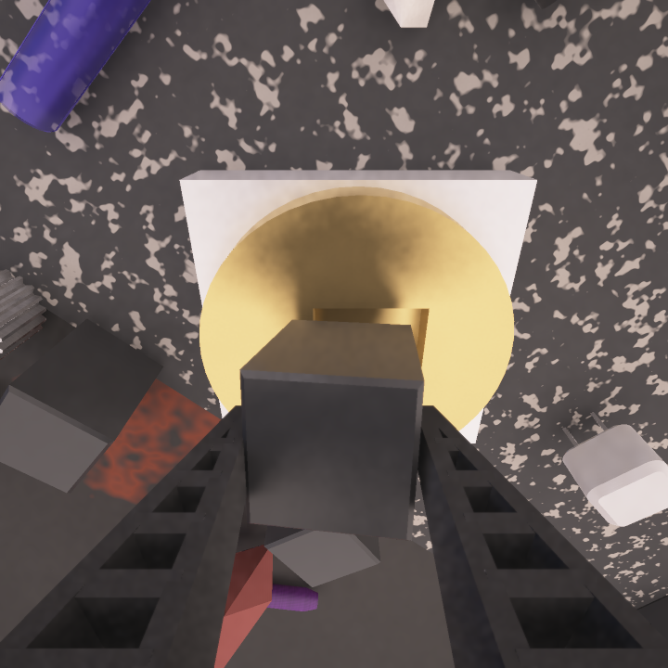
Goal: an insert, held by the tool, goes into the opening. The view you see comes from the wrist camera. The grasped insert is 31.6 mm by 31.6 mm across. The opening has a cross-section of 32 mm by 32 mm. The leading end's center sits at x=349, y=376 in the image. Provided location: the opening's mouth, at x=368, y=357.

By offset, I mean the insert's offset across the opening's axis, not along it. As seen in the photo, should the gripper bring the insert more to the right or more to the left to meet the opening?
It should bring it more to the right.

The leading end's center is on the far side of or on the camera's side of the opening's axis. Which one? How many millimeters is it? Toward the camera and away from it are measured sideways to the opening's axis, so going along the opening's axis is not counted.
0.3 mm to the far side

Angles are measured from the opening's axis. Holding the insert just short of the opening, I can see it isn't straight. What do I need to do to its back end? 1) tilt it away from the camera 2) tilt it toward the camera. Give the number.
1

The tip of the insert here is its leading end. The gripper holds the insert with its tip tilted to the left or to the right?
The tip is tilted to the right.

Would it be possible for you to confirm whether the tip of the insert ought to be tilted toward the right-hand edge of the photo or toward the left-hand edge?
It ought to be tilted toward the left-hand edge.
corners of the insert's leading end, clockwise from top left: x=297, y=322, x=406, y=327, x=399, y=428, x=297, y=420
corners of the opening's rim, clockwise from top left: x=312, y=308, x=429, y=308, x=417, y=400, x=315, y=400
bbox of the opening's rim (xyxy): [312, 308, 429, 400]
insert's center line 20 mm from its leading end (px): x=341, y=407
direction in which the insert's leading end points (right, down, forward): [0.13, -0.25, 0.96]
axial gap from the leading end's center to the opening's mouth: 8.3 mm
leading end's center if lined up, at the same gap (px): x=370, y=373
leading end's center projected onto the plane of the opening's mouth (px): x=348, y=360
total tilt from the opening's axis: 16 degrees
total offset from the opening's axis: 6.0 mm
